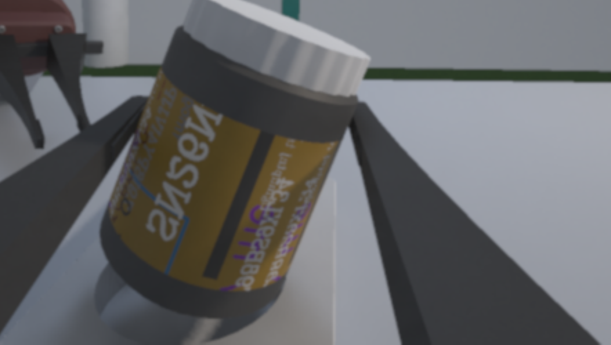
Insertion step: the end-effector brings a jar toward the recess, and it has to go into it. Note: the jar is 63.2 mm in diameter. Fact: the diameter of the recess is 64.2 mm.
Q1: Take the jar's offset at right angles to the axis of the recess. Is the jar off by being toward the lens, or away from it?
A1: Toward the lens, 6 mm.
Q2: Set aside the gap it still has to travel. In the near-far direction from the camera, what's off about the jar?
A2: It's too near the camera.
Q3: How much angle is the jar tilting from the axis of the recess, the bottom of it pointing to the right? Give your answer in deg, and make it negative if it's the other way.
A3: -20
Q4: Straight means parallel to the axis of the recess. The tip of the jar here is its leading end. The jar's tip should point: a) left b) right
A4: b
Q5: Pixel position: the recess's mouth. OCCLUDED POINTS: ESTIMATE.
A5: (195, 271)
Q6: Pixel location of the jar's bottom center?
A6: (195, 246)
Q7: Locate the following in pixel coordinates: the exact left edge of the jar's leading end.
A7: (105, 226)
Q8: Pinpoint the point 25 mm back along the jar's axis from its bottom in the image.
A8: (222, 179)
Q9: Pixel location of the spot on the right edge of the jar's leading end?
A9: (275, 264)
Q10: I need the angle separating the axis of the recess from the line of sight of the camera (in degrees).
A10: 56
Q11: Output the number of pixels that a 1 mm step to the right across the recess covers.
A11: 3.0
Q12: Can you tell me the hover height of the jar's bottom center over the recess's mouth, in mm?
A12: 13
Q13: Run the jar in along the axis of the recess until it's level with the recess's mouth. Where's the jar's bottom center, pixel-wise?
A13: (194, 282)
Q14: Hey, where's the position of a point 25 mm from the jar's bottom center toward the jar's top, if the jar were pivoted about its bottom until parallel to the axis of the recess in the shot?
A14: (196, 174)
